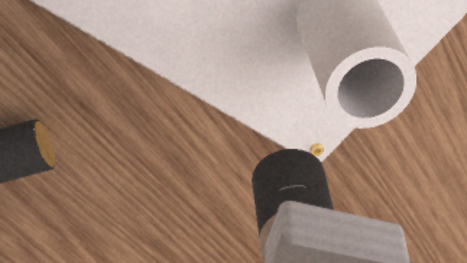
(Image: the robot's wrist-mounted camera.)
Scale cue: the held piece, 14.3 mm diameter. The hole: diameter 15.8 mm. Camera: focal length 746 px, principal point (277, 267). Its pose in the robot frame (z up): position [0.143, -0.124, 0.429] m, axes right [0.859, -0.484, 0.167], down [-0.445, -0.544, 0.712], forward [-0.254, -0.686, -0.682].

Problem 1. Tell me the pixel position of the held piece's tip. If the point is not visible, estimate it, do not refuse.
(288, 177)
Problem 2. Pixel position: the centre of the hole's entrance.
(371, 89)
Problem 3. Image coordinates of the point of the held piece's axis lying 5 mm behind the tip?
(291, 193)
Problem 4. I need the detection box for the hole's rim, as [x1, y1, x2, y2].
[337, 58, 404, 118]
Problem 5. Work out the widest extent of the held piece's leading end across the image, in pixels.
73 px
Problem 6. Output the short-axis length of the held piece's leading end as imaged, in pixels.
56 px
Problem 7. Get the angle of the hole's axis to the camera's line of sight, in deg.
37°
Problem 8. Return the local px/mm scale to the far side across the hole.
3.6
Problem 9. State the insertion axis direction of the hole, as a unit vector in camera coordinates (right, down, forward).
[-0.17, -0.71, 0.68]
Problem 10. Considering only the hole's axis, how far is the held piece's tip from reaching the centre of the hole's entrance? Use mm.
31.4 mm
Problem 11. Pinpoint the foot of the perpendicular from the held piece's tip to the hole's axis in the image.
(410, 174)
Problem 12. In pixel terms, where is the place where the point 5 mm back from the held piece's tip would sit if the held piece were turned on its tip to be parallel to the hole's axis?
(292, 193)
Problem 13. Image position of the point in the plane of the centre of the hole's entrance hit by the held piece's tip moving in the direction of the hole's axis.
(263, 88)
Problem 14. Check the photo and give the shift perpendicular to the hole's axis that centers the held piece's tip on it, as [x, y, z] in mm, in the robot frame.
[20.4, -14.8, 0.0]
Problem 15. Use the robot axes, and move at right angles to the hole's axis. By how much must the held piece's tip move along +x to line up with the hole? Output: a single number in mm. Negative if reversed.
20.4
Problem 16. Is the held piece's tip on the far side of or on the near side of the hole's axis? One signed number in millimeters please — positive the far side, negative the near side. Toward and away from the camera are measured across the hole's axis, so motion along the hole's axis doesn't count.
-11.1
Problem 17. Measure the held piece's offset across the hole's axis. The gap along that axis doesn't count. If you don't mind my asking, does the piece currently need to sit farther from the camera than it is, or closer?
farther
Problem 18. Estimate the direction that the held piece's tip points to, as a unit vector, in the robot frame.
[0.05, -0.03, -1.00]
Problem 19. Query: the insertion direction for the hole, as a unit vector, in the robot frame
[0.00, 0.00, -1.00]
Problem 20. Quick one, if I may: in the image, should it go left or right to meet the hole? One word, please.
right
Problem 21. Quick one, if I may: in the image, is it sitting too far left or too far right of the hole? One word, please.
left
